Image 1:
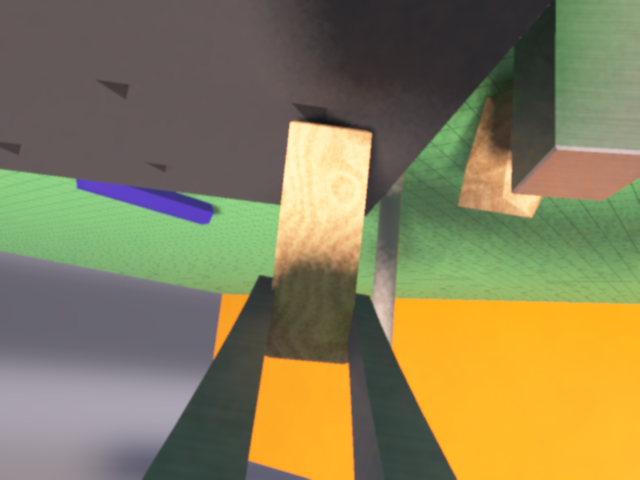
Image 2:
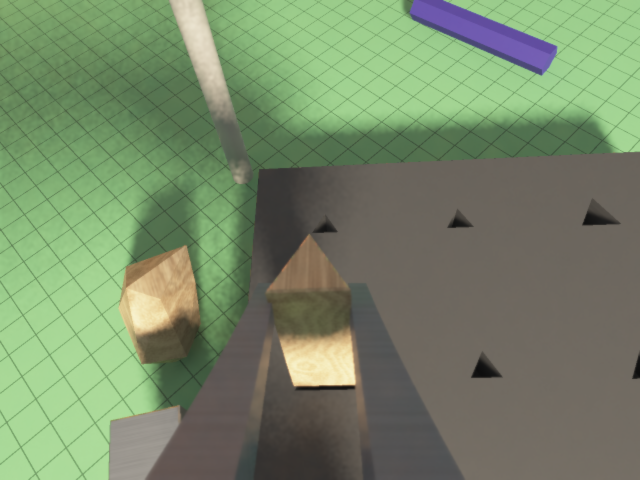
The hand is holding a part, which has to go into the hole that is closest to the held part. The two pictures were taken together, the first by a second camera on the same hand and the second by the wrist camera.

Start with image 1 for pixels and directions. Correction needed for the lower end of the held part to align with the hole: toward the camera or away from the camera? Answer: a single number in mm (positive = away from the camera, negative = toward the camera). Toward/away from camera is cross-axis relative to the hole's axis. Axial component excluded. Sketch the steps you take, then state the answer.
Image 1: tip at [328, 132], hole at [330, 119]
Image 2: tip at [325, 368], hole at [325, 371]
Let g be the gap along the axis, d the offset away from image 1's camera, and s the offset to the right in image 1
s ≈ 0.0 mm
In image 1 it looks 3.5 mm out along the axis: 0.9 g + 0.43 d = 3.5
In image 2 it looks 1.1 mm out along the axis: 0.28 g + 0.95 d + 0.11 s = 1.1
Solving: g = 3.9 mm, d = 0.0 mm
Final answer: 0.0

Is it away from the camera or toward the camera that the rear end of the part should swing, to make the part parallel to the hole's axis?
toward
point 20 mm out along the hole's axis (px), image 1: [323, 185]
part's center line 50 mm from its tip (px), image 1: [310, 306]
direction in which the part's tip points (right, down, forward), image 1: [0.10, -0.99, 0.08]
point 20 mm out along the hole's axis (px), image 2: [322, 355]
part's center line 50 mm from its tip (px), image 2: [312, 297]
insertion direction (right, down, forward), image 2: [0.07, 0.51, 0.85]
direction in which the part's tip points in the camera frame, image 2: [0.08, 0.62, 0.78]
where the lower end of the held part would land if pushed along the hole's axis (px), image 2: [325, 371]
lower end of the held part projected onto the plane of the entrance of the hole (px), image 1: [330, 119]
